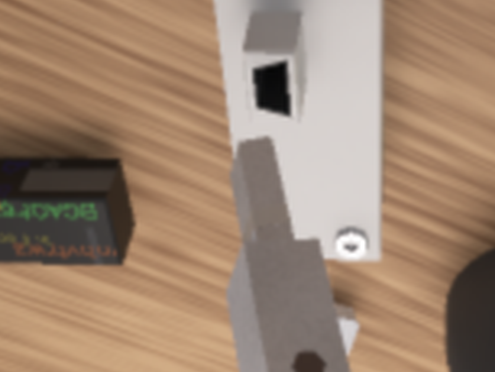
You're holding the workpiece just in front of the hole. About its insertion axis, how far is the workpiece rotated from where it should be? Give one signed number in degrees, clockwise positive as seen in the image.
+16°
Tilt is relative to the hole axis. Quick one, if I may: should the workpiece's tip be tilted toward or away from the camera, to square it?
Away
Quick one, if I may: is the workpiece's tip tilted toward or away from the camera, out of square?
Toward
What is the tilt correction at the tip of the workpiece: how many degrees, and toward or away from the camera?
12° away from the camera
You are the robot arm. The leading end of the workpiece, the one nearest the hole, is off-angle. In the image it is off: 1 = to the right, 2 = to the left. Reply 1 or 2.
2
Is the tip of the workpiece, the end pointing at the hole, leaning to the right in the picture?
No
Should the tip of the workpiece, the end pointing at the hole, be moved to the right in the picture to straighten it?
Yes
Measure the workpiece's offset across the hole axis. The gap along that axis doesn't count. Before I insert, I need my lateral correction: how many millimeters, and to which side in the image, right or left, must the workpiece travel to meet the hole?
2 mm, right
